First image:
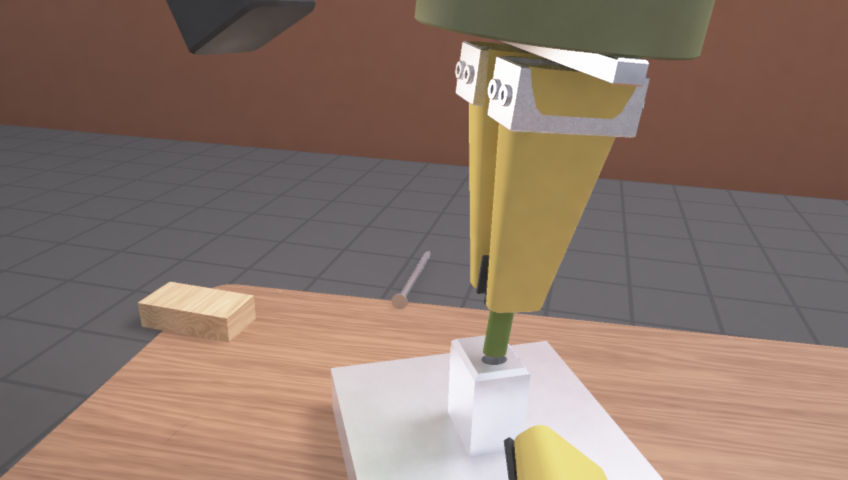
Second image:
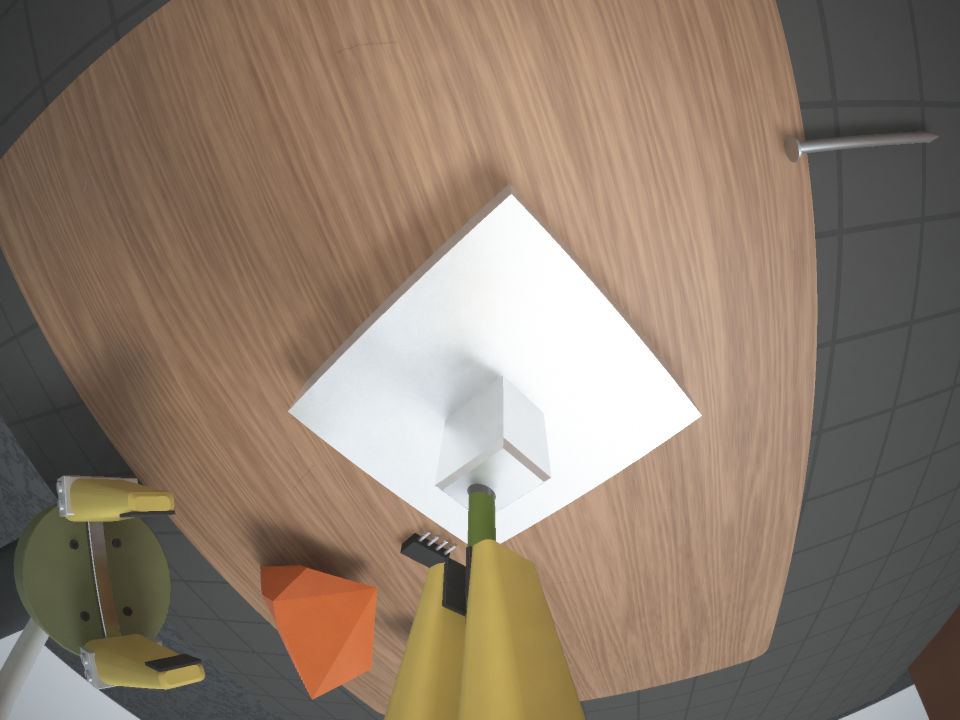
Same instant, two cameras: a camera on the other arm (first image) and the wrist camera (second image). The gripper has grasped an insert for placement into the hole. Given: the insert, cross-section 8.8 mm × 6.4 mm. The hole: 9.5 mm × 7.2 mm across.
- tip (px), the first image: (494, 352)
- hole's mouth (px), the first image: (494, 359)
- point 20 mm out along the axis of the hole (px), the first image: (497, 309)
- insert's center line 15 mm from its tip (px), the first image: (501, 315)
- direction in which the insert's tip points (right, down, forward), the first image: [-0.11, 0.91, 0.39]
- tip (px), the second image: (481, 500)
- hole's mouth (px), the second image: (481, 494)
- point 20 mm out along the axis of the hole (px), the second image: (479, 547)
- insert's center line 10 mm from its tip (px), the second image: (481, 528)
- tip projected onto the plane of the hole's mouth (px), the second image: (482, 493)
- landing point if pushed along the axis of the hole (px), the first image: (494, 358)
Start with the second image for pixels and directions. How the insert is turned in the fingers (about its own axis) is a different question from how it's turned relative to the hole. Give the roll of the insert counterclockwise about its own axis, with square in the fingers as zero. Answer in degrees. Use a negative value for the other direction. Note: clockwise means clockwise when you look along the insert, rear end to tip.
0
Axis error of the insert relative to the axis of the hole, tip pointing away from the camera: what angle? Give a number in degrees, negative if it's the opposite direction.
-5
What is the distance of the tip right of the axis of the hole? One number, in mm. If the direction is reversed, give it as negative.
0.2
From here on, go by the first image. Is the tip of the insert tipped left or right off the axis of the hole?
left
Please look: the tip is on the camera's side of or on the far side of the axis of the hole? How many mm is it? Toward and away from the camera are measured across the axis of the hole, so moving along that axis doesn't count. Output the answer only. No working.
far side, 0.2 mm
